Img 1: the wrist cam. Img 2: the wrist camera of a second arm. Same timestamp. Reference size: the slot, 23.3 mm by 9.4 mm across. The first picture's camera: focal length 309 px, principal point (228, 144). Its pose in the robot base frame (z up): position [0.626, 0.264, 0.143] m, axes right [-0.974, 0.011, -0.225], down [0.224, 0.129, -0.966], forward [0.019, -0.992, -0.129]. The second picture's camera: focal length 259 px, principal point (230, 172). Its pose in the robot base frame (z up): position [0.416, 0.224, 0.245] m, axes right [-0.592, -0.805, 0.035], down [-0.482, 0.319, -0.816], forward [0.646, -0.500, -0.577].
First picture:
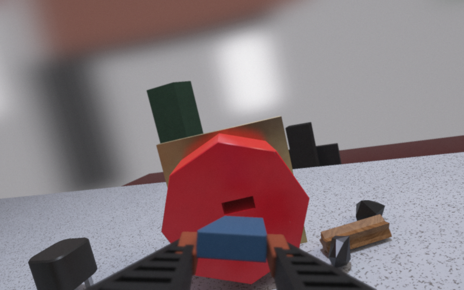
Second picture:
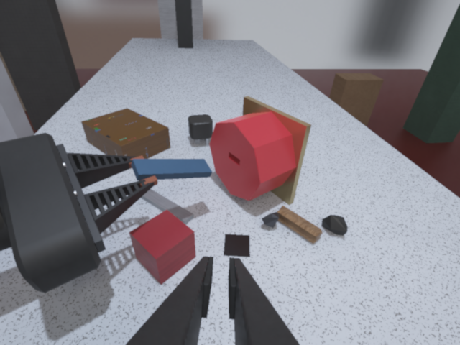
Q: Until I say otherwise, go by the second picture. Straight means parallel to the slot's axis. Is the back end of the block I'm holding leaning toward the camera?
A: Yes.

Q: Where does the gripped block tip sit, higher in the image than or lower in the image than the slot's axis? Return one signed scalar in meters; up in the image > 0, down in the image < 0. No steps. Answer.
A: 0.001

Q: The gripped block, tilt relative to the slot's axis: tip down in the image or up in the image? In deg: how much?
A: Down, 15.5°

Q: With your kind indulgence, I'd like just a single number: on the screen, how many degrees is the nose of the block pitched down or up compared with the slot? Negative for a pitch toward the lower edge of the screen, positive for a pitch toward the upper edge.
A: -15.5°

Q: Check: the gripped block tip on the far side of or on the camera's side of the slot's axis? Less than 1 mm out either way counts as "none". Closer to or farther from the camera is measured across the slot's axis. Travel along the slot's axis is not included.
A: Camera's side

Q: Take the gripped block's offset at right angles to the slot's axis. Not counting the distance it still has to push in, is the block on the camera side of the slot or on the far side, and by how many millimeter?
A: On the camera side, 3 mm.

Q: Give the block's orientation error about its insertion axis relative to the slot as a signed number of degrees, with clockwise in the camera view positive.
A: 15.0°
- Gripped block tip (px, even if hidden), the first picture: (243, 224)
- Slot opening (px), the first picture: (238, 205)
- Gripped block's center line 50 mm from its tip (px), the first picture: (238, 233)
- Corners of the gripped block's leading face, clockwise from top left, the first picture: (225, 216), (262, 218), (261, 231), (224, 229)
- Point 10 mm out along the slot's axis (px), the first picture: (239, 210)
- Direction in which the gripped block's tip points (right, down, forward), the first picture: [0.10, 0.17, 0.98]
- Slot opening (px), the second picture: (234, 158)
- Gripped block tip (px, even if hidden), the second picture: (207, 168)
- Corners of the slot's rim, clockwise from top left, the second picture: (228, 151), (240, 159), (239, 166), (228, 157)
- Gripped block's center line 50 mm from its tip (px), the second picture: (168, 168)
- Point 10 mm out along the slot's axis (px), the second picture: (227, 161)
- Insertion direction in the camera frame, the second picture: [0.80, -0.32, 0.50]
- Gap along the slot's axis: 0.041 m
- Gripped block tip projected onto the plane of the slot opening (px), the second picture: (234, 157)
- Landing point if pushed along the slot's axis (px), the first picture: (240, 202)
